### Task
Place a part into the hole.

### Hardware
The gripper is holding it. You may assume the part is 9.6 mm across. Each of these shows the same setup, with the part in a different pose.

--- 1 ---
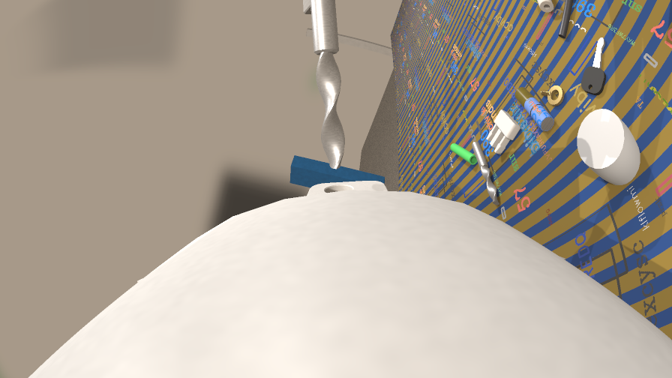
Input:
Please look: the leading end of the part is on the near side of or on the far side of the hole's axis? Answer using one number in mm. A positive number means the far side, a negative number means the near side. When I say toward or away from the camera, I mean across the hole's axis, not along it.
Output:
2
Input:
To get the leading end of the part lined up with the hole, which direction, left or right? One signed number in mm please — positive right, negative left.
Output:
1
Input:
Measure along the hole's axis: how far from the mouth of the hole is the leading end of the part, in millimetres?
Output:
10 mm

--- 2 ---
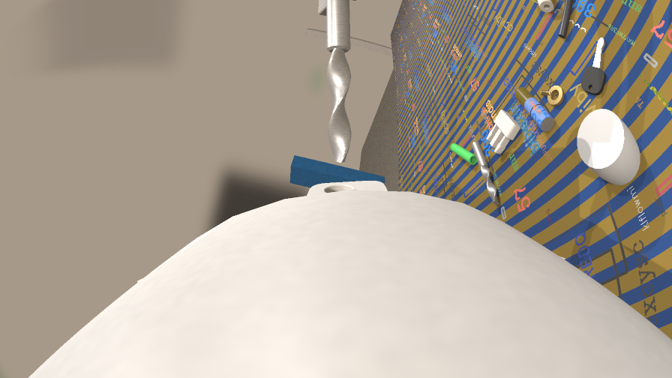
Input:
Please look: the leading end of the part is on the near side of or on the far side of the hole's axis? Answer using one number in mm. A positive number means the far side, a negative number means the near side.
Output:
2
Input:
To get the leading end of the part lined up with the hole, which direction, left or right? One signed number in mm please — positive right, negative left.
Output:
-1
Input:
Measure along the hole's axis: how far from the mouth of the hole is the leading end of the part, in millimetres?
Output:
12 mm

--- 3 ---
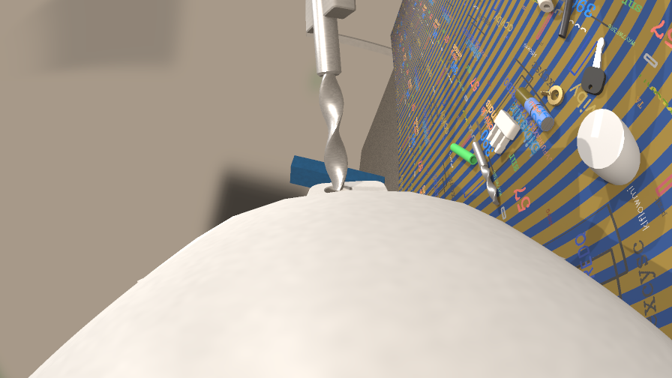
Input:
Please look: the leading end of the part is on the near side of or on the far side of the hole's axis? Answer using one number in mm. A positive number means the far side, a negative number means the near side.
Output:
0
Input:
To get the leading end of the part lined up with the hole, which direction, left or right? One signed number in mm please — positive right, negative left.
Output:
0
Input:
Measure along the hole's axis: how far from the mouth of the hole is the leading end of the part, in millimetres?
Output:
1 mm

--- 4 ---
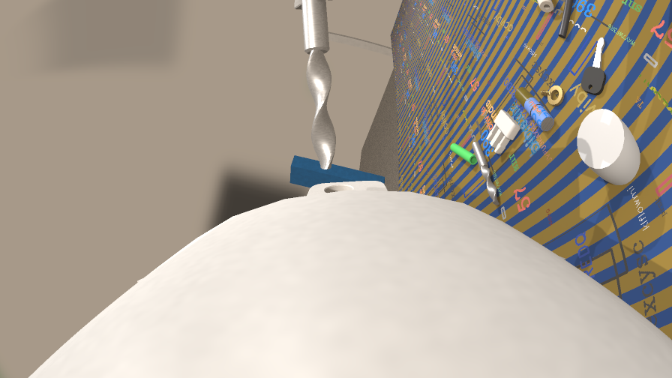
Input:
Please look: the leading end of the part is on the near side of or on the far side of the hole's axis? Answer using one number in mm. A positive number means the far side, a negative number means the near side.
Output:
-2
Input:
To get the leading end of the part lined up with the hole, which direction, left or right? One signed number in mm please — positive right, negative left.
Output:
5
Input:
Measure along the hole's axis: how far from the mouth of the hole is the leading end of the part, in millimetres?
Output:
10 mm

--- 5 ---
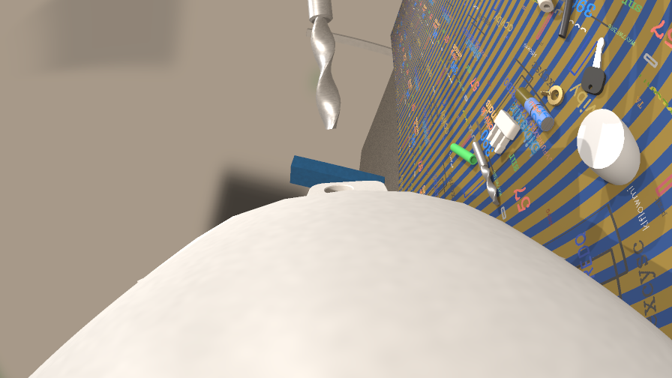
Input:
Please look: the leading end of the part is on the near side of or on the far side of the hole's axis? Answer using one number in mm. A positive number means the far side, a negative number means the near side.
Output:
-1
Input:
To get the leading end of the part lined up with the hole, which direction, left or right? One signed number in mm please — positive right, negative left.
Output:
1
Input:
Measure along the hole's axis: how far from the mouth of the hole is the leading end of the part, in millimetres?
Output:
25 mm

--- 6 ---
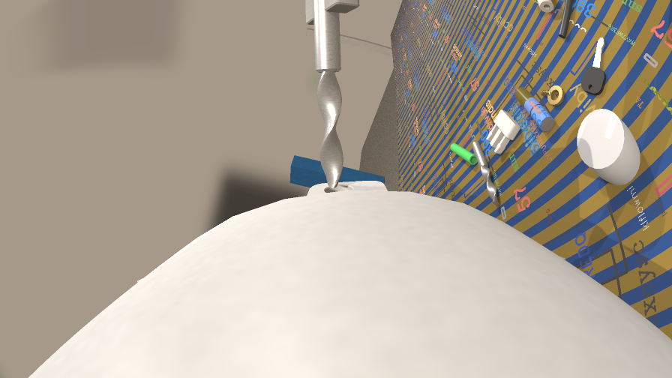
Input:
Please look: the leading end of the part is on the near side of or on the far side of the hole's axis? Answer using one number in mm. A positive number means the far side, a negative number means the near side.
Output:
2
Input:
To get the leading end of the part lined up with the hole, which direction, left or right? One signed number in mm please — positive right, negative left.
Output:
2
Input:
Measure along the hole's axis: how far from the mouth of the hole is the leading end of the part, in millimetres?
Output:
2 mm

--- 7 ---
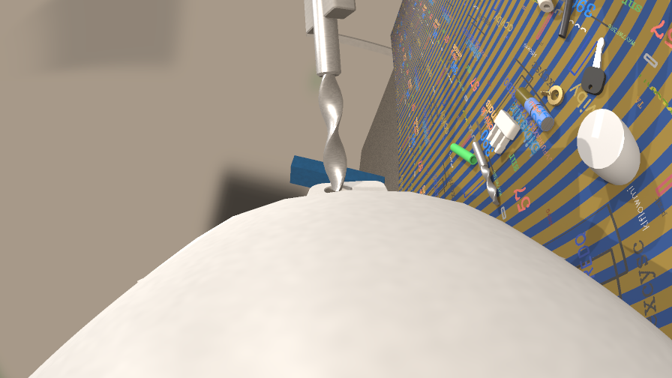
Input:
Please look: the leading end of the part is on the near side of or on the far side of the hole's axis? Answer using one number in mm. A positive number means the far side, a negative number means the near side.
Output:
0
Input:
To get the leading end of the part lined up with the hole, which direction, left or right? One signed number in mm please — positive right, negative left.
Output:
1
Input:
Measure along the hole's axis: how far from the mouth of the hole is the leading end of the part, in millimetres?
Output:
1 mm

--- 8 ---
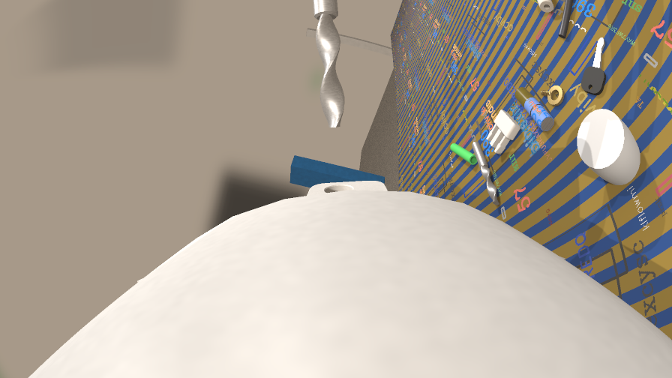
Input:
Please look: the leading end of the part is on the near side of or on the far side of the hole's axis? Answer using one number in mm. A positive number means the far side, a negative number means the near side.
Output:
0
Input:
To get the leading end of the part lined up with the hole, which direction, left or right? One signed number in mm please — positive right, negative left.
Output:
0
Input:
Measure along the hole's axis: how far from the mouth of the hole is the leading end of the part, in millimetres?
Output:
26 mm
